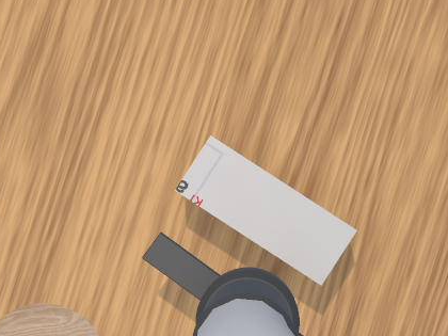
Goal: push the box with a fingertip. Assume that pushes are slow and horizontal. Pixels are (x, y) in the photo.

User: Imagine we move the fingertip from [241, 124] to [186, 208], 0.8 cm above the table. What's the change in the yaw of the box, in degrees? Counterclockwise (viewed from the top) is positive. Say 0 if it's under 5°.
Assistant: 44
